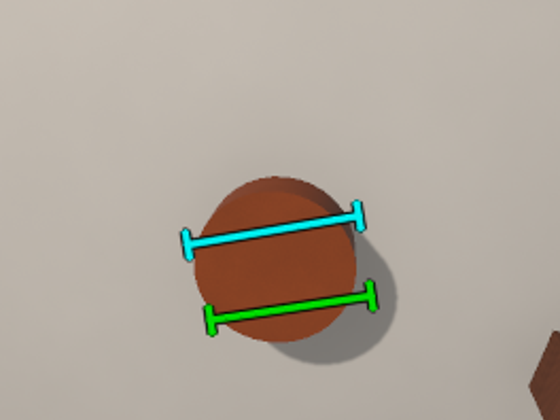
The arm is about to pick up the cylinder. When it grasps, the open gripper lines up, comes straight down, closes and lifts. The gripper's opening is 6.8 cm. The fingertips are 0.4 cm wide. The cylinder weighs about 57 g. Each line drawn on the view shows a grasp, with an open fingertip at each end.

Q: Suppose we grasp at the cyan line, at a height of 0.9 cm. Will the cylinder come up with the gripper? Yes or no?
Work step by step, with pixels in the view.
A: Open fingertips: [187, 244] and [358, 216]
Way in: clear.
The fingers overlap it by 1.2 cm from their tips.
Width at the pads: 5.7 cm
Once gripped, the pads press on it about 15° from head-on.
Weight: about 57 g
Center of mass: [276, 259], 1.2 cm horizontally from the middle of where it's gripped
The pads can hold that.
Answer: Yes
